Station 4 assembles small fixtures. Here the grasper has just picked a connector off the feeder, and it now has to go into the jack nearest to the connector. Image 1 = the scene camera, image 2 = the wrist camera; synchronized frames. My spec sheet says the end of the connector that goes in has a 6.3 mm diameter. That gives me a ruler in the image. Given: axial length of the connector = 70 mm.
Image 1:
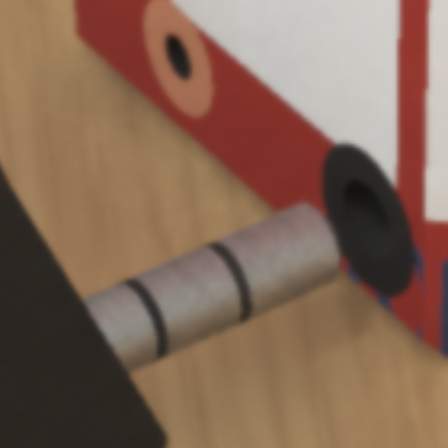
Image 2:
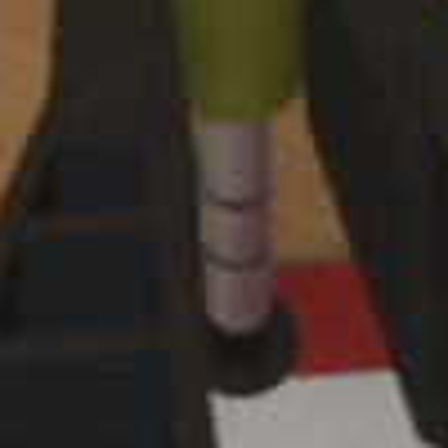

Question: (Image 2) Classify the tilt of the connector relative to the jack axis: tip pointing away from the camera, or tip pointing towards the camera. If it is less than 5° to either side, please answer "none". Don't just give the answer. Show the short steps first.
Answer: Tip at (237, 307)
30 mm back along its center line: (235, 68)
If it were straight, that would be at (235, 68)
The difference has a component of 0.1 px towards the camera
At about 8.69 px/mm, that's 0.1 / 8.69 = 0.0 mm
Its tail end leans asin(0.0 / 30) = 0° that way
Final answer: none
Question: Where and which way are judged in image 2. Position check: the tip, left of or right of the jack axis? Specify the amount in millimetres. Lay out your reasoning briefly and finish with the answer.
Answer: Tip at (237, 307), jack at (237, 336)
Gap along the axis ≈ 4.0 mm
Pushed straight in, it lands at (237, 336)
Its miss has a component of 0.0 px right
Scale that way ≈ 10.14 px/mm
Offset = 0.0 / 10.14 = 0.0 mm
Final answer: 0.0 mm
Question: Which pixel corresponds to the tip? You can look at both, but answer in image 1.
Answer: (325, 239)
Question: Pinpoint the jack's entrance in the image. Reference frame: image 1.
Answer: (367, 220)
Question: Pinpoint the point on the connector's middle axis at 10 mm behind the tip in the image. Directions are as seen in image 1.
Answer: (217, 287)
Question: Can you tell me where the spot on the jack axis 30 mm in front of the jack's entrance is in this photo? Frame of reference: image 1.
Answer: (36, 366)
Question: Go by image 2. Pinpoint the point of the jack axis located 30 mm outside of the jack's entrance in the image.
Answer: (236, 102)
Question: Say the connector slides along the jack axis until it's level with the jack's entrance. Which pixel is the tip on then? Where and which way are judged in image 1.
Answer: (367, 220)
